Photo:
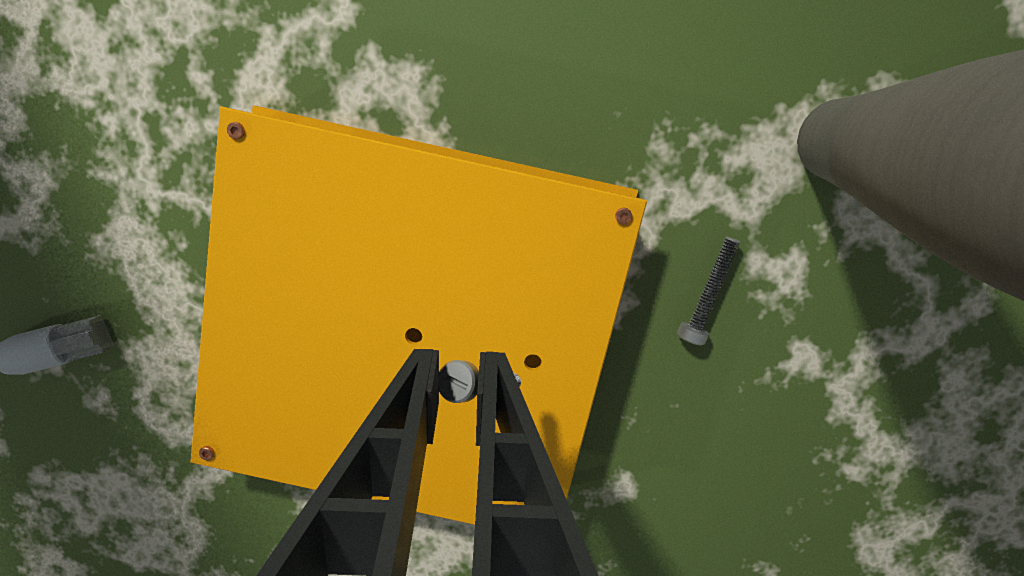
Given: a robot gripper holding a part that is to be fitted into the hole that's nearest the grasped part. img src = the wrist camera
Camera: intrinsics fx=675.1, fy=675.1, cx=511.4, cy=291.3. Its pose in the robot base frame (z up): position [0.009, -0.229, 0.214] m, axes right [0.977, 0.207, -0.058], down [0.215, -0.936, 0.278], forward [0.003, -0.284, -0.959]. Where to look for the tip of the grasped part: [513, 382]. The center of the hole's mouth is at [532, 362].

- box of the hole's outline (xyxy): [524, 354, 541, 370]
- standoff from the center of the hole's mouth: 22.5 mm
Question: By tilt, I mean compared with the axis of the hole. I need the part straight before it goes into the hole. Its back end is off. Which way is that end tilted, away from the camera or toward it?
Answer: Toward the camera.
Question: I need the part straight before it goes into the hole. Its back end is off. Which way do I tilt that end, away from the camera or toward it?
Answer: Away from the camera.
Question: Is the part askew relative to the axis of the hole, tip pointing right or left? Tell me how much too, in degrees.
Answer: 20.9° right
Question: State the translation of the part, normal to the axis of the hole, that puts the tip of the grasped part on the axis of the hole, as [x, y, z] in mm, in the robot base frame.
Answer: [5.3, -2.3, 0.0]
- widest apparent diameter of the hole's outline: 18 px
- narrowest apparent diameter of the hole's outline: 16 px
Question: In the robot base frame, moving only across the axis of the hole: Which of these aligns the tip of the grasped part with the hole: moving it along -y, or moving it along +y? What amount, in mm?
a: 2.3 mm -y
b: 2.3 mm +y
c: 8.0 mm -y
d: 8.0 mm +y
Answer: a
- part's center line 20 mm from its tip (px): [482, 381]
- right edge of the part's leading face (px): [521, 383]
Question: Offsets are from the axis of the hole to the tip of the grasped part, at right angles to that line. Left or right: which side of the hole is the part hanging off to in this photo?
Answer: left
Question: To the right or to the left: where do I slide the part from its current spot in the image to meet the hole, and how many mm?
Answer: To the right, 5.0 mm
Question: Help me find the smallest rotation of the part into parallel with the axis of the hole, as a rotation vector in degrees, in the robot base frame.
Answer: [18, 24, 0]
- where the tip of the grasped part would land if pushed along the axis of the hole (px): [517, 351]
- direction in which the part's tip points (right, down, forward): [0.37, 0.13, 0.92]
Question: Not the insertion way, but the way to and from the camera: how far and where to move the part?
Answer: 2.9 mm farther from the camera
